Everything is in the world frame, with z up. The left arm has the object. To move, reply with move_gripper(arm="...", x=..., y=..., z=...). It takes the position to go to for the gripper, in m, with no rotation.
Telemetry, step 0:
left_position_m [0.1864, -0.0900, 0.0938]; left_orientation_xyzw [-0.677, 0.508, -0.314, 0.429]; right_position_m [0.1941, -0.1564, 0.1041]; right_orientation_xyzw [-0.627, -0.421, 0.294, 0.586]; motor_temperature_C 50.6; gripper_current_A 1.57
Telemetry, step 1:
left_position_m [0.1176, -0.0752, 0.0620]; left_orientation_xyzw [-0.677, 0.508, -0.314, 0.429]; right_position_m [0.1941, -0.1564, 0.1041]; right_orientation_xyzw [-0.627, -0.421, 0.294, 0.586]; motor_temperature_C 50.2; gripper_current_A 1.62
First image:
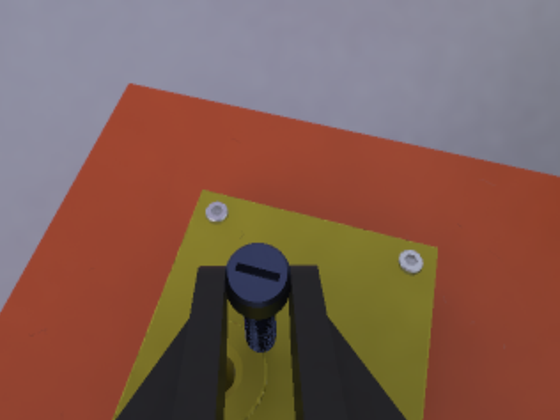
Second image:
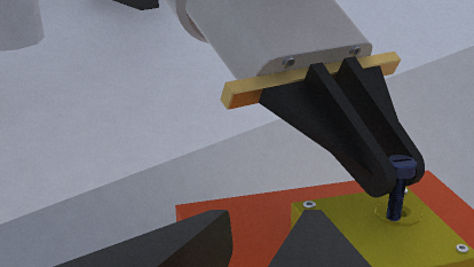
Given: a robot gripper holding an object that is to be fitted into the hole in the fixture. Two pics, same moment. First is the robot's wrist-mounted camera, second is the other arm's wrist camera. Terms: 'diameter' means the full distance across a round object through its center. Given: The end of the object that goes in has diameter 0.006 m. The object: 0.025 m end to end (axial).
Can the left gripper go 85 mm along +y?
move_gripper(arm="left", x=0.1176, y=0.0098, z=0.0620)
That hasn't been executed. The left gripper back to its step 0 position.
move_gripper(arm="left", x=0.1864, y=-0.0900, z=0.0938)
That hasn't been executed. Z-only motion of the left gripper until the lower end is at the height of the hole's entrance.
move_gripper(arm="left", x=0.1176, y=-0.0752, z=0.0599)
